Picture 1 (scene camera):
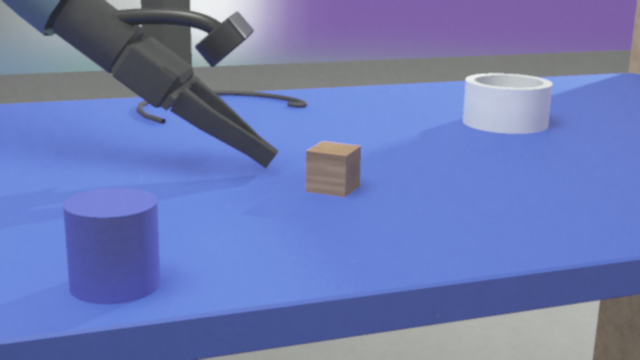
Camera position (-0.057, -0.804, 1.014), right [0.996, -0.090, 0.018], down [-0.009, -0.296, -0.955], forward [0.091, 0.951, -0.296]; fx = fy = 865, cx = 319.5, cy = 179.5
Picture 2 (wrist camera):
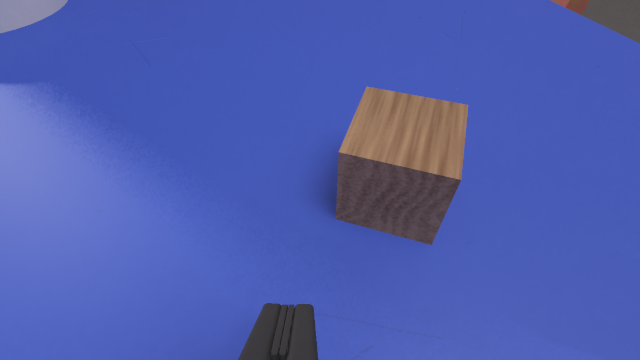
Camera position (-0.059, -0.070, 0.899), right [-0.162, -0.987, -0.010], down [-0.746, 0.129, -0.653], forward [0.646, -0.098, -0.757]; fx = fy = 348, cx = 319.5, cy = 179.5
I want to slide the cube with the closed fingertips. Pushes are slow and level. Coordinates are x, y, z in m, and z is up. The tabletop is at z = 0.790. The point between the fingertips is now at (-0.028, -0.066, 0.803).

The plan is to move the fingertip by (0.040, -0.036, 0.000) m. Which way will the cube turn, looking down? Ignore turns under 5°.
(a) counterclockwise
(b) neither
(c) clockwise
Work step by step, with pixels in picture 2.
The push goes from (288, 332) to (379, 197).
In picture 2, it goes mostly up.
The center of mass is at (398, 165). Projected to the push's height, it's at (396, 173).
The push's line passes through the center of mass.
Pushing up, through the center of mass, slides it with almost no turn.
Answer: b

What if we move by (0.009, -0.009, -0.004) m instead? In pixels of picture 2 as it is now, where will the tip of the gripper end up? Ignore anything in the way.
(318, 298)

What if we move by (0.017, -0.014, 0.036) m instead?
(331, 189)
